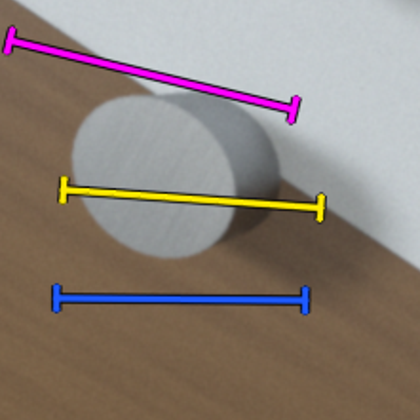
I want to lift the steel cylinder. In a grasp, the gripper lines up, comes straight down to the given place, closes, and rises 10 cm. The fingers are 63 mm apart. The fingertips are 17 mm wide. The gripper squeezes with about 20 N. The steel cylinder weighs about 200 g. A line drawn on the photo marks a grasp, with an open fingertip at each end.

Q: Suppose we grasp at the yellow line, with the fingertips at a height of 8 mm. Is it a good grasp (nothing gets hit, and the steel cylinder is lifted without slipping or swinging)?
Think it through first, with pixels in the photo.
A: Open fingertips: [63, 189] and [320, 207]
Way in: clear.
The fingers overlap it by 17 mm from their tips.
Width at the pads: 35 mm
Once gripped, the pads press on it head-on.
Weight: about 200 g
Center of mass: [183, 172], 7 mm horizontally from the middle of where it's gripped
The pads can hold that.
Answer: Yes
